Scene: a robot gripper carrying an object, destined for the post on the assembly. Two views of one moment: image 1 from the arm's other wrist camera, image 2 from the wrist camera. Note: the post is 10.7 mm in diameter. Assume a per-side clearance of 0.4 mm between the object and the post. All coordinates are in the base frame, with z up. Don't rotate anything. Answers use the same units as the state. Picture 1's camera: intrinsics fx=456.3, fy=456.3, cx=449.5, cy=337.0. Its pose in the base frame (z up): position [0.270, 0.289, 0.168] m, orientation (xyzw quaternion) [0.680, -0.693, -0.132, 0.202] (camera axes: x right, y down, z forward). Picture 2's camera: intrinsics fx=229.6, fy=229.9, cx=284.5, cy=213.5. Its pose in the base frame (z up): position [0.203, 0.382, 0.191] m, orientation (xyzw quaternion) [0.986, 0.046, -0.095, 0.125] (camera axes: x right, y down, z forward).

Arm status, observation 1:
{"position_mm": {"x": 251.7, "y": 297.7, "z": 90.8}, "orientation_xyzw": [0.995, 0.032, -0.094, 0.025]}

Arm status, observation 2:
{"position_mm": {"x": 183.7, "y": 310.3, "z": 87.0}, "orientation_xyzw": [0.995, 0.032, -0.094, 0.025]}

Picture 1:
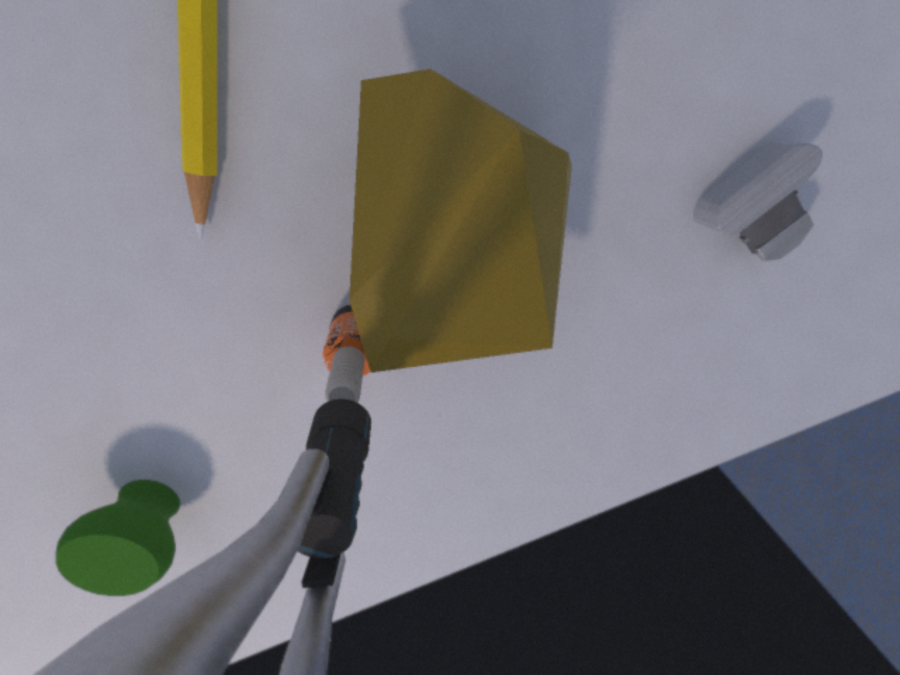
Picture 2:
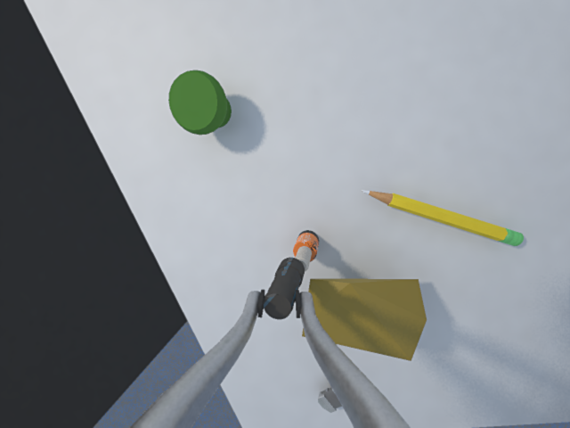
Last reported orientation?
[0.995, 0.032, -0.094, 0.025]
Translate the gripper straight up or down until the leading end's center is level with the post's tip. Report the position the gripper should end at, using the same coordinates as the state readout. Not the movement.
{"x": 183.7, "y": 310.3, "z": 81.6}
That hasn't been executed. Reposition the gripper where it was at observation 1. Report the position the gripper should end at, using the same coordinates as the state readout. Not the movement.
{"x": 251.7, "y": 297.7, "z": 90.8}
